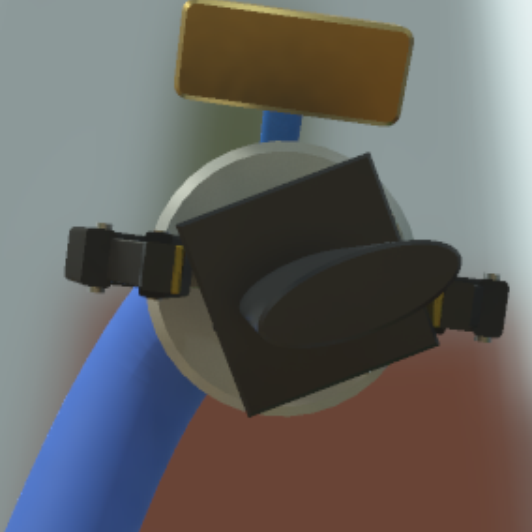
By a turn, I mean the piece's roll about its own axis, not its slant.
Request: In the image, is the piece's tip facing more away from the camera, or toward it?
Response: Toward
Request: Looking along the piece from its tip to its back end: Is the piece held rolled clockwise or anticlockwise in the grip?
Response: Anticlockwise
